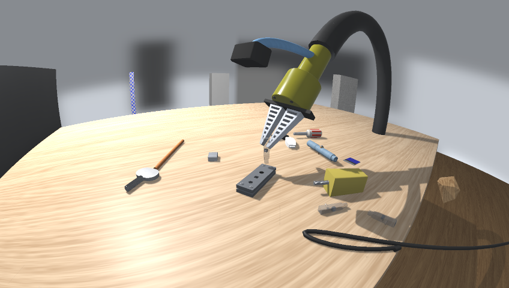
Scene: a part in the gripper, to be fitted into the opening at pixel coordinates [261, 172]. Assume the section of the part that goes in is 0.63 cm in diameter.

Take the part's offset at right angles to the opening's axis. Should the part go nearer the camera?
Yes
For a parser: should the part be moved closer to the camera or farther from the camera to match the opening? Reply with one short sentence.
It should be moved closer to the camera.
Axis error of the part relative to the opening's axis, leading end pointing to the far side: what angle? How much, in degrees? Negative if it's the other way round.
-3.1
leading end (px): (266, 163)
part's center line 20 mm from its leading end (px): (266, 150)
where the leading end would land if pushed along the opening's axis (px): (266, 166)
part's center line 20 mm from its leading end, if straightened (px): (267, 151)
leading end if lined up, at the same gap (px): (261, 168)
